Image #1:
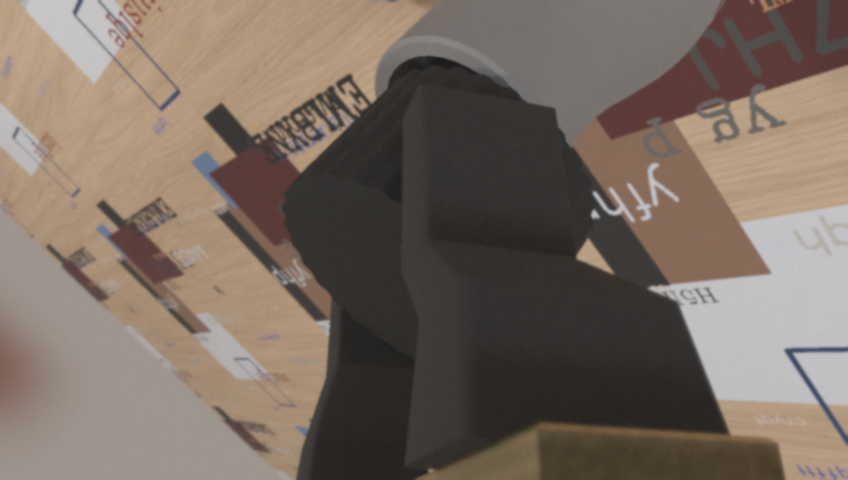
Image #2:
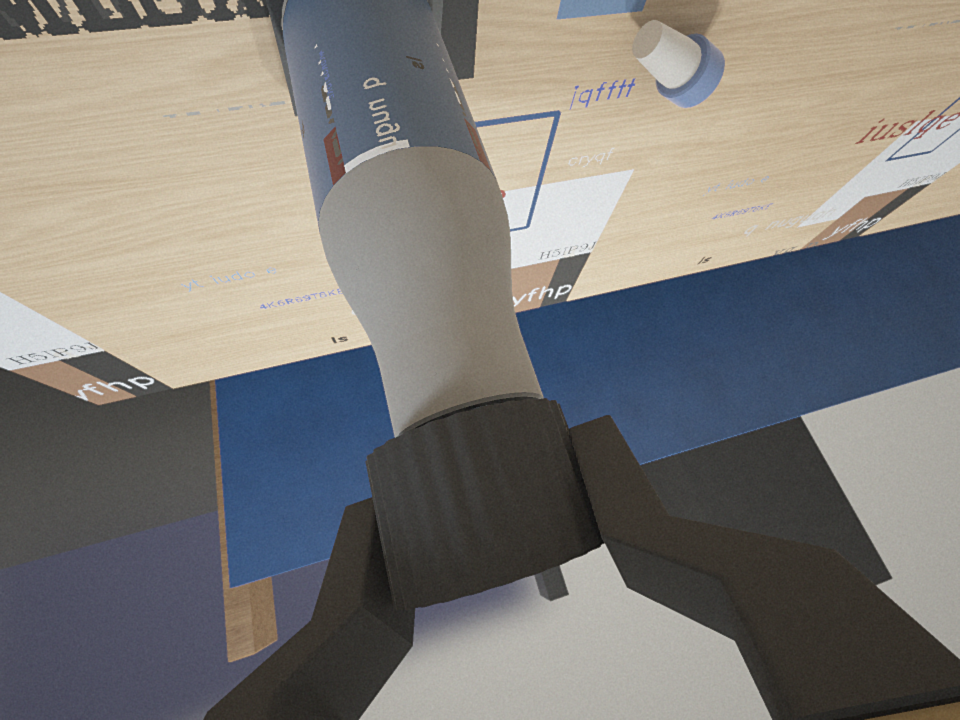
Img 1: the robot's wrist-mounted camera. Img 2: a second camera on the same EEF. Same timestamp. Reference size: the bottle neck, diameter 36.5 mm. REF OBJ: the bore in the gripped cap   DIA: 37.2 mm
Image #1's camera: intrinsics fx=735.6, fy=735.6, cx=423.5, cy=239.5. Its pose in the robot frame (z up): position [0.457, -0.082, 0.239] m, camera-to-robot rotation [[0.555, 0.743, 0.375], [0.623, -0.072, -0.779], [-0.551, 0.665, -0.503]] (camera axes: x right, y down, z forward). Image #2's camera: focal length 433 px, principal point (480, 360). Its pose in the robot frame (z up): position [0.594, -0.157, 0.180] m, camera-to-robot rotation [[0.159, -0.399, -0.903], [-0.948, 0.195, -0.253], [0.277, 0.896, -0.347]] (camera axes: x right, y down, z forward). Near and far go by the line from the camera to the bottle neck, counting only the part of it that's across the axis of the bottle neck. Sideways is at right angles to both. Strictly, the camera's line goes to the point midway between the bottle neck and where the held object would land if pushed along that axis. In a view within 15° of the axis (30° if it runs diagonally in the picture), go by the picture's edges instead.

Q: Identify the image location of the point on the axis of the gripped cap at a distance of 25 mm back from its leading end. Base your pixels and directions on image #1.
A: (399, 271)
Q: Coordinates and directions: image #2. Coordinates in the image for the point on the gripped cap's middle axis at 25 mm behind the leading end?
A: (499, 557)
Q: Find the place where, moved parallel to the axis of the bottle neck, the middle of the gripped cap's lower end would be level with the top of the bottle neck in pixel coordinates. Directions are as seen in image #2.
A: (461, 420)
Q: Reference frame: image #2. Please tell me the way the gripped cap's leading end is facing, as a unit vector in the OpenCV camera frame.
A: [-0.28, -0.89, 0.35]
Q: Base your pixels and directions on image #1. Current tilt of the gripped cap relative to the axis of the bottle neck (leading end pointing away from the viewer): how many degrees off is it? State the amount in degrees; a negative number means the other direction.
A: 0
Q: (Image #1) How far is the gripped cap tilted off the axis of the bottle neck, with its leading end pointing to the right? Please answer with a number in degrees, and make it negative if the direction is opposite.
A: 0
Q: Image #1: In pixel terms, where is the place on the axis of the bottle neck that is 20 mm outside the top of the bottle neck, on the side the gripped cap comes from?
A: (390, 201)
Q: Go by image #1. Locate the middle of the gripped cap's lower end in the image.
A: (480, 172)
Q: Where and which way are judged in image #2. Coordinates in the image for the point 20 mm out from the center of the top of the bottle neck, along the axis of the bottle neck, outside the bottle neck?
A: (496, 509)
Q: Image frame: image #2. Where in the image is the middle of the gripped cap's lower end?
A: (465, 436)
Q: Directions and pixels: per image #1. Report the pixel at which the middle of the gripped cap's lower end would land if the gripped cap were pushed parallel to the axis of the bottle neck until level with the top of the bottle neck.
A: (491, 159)
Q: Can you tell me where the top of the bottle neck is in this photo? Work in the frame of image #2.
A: (472, 425)
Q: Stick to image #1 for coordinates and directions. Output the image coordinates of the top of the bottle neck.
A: (455, 129)
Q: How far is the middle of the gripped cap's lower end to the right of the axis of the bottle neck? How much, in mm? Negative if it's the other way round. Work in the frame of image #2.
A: -2
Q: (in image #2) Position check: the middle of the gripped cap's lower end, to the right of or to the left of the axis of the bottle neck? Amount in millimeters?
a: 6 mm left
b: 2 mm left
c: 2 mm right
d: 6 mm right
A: b
